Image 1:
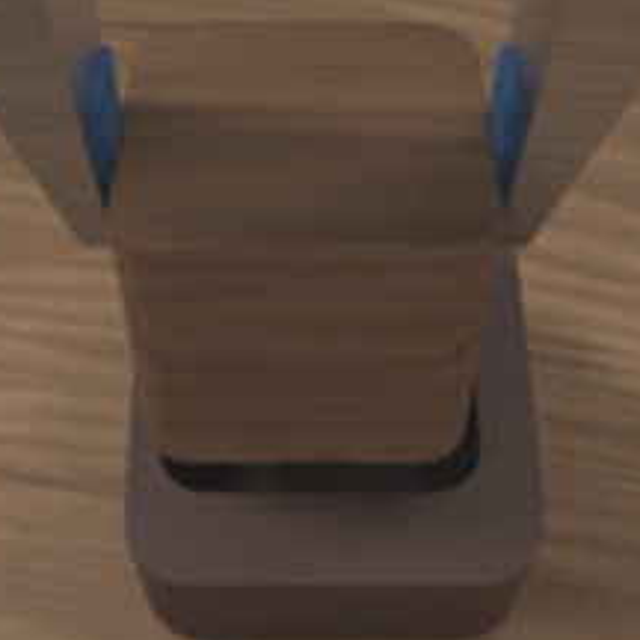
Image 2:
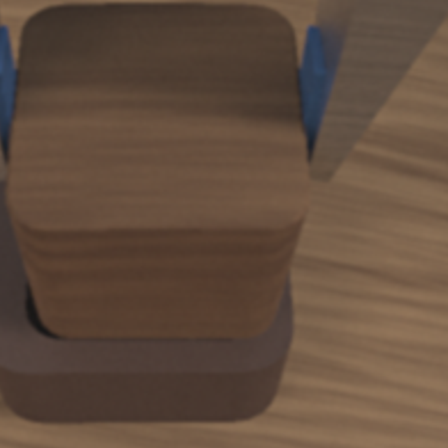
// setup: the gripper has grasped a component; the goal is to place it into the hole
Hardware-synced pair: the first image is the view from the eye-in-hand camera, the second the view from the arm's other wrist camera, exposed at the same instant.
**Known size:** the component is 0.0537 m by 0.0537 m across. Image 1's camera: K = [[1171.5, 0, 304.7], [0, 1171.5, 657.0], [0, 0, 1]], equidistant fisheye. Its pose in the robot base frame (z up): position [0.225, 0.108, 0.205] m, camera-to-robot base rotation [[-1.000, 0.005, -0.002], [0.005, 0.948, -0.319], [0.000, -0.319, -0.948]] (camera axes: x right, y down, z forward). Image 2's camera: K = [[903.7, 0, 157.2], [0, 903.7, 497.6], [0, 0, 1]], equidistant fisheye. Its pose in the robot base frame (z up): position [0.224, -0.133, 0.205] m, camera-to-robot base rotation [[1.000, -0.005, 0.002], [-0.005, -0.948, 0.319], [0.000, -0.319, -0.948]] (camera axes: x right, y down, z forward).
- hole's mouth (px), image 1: (319, 354)
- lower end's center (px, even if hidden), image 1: (305, 339)
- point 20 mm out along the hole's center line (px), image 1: (320, 288)
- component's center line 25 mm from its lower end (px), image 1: (305, 240)
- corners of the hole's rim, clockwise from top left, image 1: (172, 237), (462, 237), (484, 493), (156, 494)
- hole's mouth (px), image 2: (147, 236)
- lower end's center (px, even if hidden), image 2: (157, 233)
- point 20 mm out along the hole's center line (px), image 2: (146, 184)
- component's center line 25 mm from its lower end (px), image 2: (157, 176)
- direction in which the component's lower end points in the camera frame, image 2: [0.00, 0.21, 0.98]
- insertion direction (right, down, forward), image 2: [0.00, 0.32, 0.95]
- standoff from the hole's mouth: 3 mm
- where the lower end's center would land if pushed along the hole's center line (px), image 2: (157, 241)
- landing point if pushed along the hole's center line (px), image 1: (305, 349)
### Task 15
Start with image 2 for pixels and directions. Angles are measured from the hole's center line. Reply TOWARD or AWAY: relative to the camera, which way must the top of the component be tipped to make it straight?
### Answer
AWAY
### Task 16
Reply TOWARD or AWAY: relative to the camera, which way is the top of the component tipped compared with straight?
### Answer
TOWARD
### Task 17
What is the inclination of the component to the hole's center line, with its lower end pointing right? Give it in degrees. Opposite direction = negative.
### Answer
0
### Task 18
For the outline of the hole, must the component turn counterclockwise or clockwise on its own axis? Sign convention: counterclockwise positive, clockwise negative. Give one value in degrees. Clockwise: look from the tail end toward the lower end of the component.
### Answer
0
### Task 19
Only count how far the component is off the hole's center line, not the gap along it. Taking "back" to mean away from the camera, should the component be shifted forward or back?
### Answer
back
